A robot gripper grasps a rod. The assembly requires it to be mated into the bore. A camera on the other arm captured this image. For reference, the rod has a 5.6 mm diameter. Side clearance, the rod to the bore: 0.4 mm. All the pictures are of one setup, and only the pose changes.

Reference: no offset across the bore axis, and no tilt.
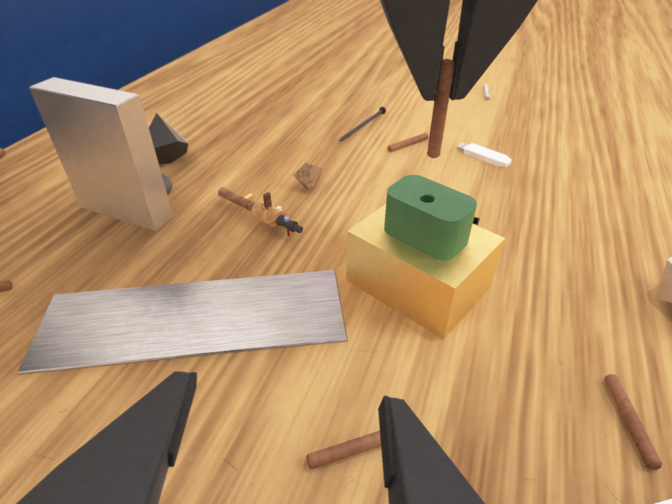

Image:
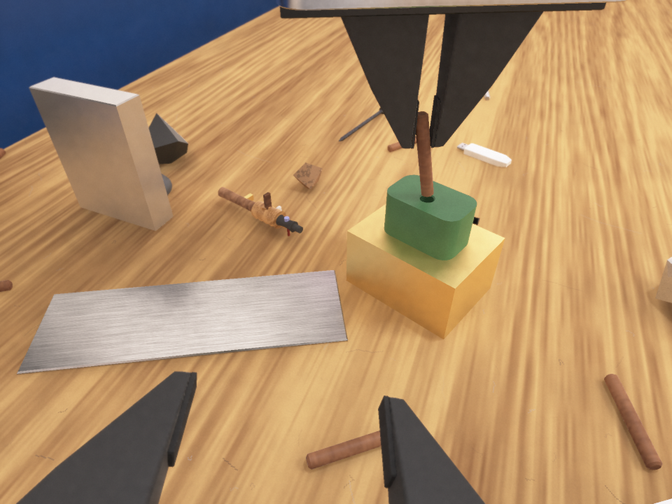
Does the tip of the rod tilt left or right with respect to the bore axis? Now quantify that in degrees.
Right, 11 degrees

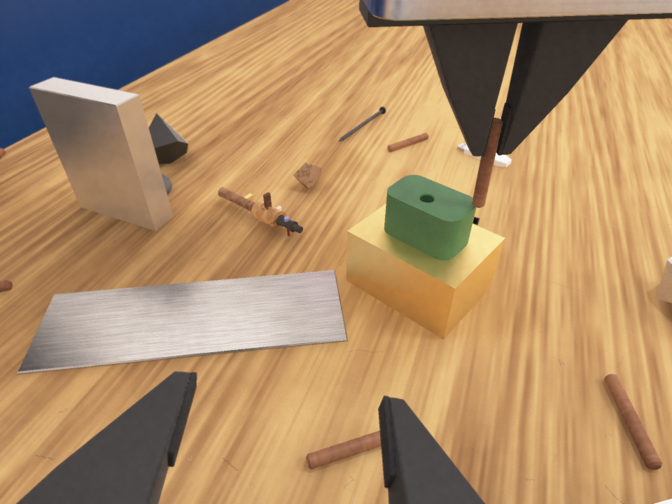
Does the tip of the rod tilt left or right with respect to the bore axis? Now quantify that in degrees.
Right, 1 degree

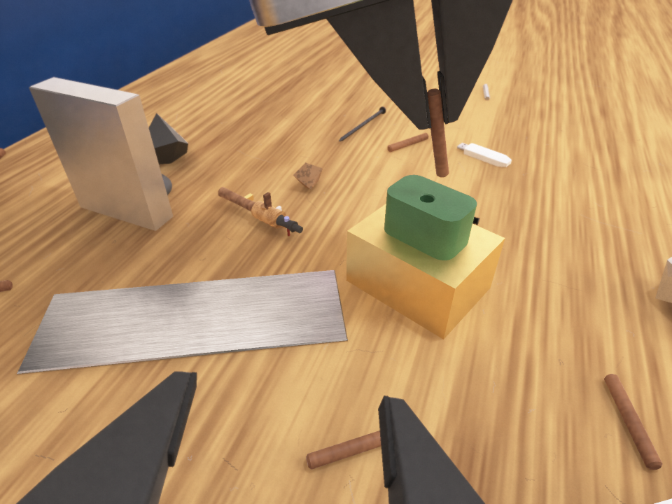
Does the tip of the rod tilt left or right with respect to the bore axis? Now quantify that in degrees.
Right, 13 degrees

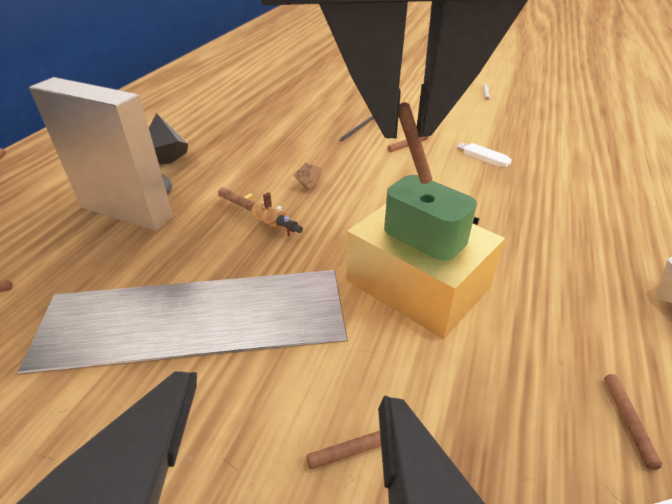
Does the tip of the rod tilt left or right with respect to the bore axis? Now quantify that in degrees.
Right, 20 degrees

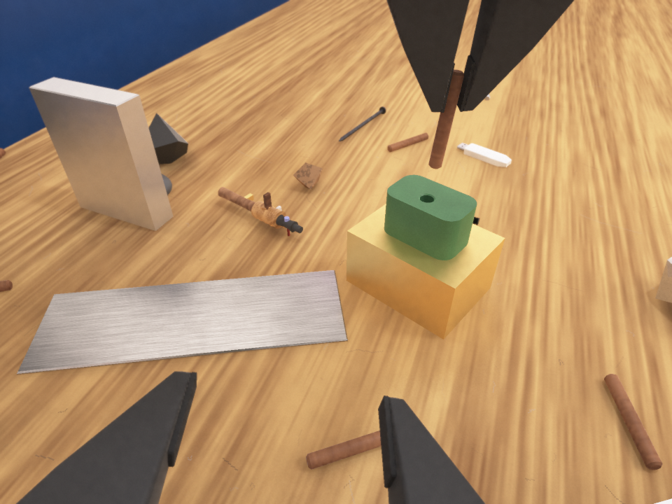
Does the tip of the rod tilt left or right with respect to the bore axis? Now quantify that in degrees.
Left, 4 degrees

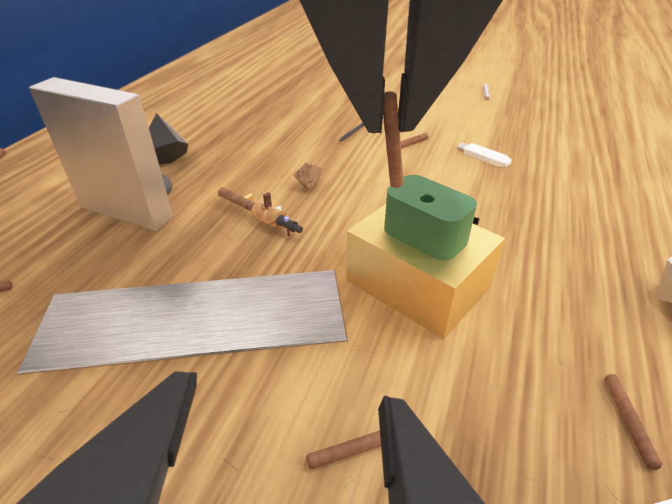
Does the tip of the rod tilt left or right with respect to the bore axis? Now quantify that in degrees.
Right, 9 degrees

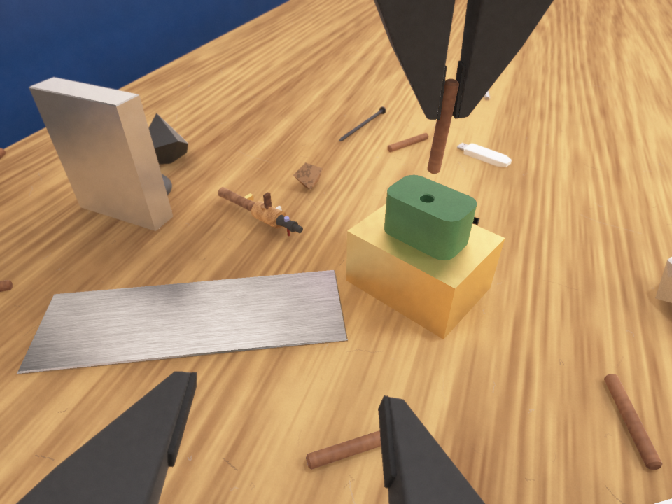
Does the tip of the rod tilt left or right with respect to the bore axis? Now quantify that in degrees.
Left, 3 degrees
